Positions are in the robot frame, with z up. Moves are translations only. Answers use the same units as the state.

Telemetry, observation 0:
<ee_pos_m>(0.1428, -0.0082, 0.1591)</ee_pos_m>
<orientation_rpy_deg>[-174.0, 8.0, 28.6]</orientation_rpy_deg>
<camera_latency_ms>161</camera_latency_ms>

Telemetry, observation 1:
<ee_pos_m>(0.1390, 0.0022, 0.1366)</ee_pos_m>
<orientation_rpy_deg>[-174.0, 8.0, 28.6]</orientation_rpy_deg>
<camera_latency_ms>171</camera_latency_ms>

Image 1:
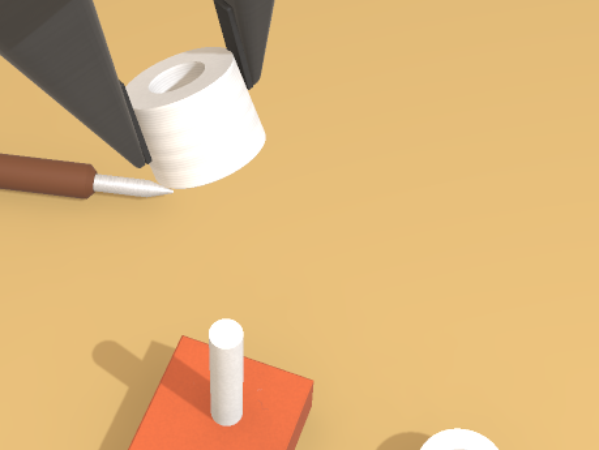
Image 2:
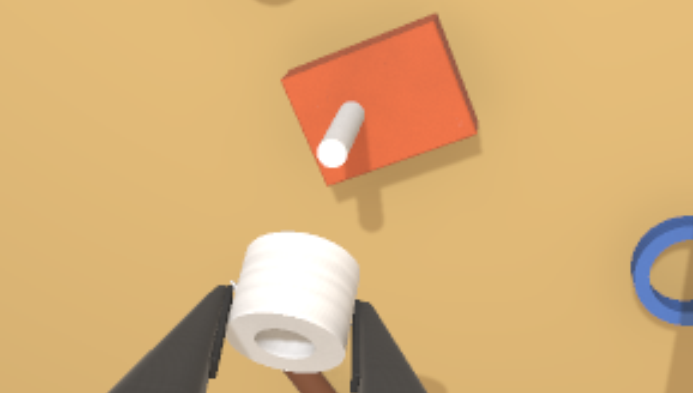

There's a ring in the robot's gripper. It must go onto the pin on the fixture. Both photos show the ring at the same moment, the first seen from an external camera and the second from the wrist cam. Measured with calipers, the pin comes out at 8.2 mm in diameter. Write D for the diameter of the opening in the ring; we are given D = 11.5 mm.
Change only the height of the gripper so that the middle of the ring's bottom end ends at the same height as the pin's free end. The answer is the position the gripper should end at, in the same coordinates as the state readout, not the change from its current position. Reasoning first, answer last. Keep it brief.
Now at (0.1390, 0.0022, 0.1366)
Move by (0.0000, 0.0000, -0.0795)
x: 0.1390 + 0.0000 = 0.1390
y: 0.0022 + 0.0000 = 0.0022
z: 0.1366 - 0.0795 = 0.0571
=> (0.1390, 0.0022, 0.0571)
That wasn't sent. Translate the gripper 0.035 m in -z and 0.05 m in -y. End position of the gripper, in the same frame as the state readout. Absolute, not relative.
(0.1390, -0.0478, 0.1016)
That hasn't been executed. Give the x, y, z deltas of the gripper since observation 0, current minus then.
(-0.0038, 0.0104, -0.0225)
